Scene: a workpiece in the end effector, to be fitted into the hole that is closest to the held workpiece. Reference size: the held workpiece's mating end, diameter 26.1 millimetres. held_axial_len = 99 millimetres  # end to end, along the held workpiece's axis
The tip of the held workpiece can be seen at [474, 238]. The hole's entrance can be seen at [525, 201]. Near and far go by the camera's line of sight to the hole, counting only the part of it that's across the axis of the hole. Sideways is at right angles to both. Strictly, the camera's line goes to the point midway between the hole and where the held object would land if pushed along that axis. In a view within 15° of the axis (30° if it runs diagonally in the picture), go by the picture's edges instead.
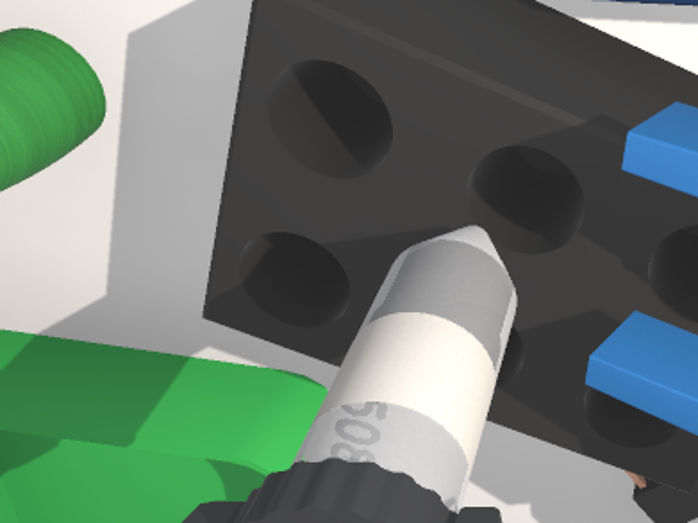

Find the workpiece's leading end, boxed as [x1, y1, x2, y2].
[459, 225, 489, 251]

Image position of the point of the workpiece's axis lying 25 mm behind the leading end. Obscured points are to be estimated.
[450, 299]

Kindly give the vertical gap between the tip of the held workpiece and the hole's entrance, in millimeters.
8.2

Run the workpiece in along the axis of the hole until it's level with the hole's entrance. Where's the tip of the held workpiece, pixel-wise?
[482, 221]

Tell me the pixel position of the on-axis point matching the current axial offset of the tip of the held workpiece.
[518, 218]

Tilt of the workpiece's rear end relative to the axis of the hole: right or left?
right

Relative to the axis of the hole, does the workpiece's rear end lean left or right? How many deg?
3 degrees right

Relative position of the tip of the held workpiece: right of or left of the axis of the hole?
left

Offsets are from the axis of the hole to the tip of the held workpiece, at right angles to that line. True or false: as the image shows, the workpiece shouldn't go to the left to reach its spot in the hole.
True

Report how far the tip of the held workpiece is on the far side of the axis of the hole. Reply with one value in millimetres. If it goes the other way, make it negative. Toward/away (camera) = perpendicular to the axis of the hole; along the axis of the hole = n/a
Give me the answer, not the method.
9.6

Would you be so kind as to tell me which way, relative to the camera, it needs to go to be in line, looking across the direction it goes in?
Toward the camera

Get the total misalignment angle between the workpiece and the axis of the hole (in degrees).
3
